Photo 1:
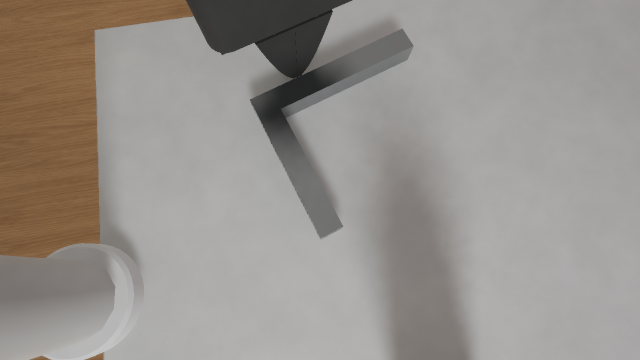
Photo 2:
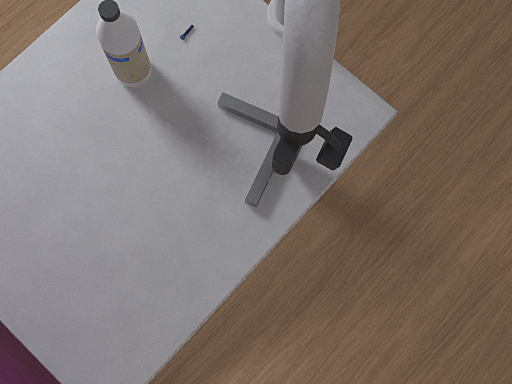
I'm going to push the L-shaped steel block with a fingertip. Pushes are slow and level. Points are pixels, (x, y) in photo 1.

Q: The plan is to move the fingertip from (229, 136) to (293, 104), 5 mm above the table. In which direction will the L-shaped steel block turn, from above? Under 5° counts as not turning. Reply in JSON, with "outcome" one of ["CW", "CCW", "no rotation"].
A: {"outcome": "CW"}
